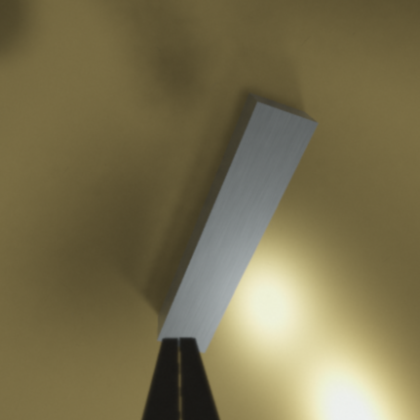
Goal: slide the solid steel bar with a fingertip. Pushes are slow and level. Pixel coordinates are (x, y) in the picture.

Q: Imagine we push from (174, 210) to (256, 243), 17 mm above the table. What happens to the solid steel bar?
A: It slides, and turns clockwise by about 15° (seen from above).
